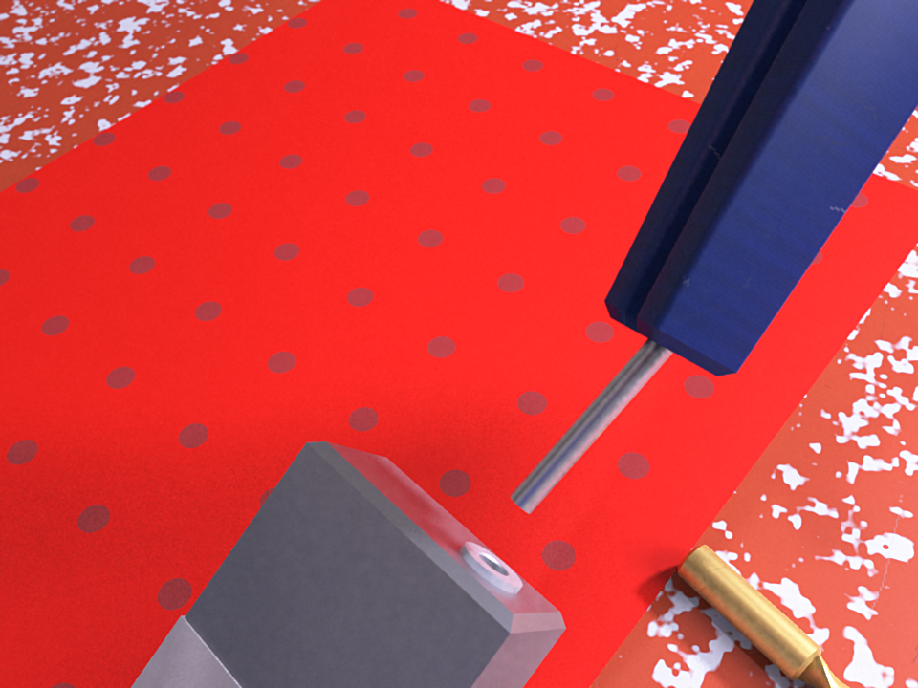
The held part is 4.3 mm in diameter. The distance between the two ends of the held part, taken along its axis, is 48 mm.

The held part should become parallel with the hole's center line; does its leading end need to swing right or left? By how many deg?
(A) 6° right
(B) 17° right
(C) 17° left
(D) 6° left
A
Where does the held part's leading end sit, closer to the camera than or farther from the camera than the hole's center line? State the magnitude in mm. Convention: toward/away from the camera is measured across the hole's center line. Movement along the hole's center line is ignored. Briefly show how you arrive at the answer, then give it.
Leading end at (520, 504), hole at (493, 564)
Gap along the axis ≈ 10.7 mm
Pushed straight in, it lands at (480, 559)
Its miss has a component of 4.3 px closer to the camera
Scale that way ≈ 1.46 px/mm
Offset = 4.3 / 1.46 = 2.9 mm
Answer: 2.9 mm closer
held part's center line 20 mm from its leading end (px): (604, 408)
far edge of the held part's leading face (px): (521, 502)
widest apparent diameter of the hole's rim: 34 px
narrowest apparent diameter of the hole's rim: 8 px
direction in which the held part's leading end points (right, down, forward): [-0.65, 0.76, 0.09]
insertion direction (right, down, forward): [-0.57, 0.82, 0.06]
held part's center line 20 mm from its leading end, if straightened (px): (594, 400)
